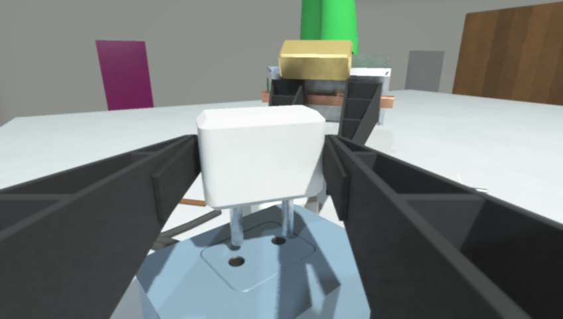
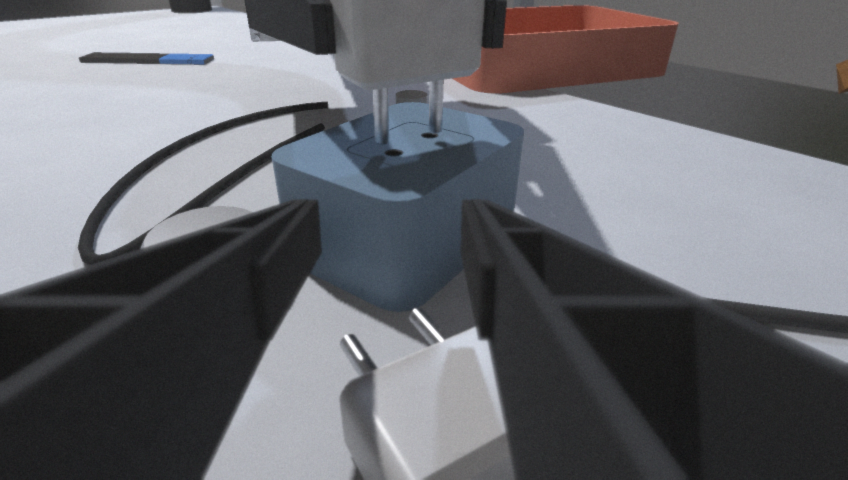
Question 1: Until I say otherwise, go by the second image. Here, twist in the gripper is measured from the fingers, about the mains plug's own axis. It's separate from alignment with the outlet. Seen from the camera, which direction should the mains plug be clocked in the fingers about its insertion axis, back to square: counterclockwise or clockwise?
clockwise
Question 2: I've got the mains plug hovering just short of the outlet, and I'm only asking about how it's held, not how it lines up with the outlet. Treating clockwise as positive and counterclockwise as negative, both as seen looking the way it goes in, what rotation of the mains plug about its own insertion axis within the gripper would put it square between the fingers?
17.8°
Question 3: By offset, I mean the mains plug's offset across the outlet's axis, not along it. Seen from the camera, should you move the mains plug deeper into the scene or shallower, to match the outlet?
Deeper
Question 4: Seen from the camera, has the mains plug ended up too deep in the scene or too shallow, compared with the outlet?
Too shallow
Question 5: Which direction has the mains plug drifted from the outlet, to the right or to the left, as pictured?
It has drifted to the left.
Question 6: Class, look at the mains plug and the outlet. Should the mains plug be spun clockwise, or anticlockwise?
anticlockwise
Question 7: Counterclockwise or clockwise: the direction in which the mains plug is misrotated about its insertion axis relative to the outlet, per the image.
clockwise
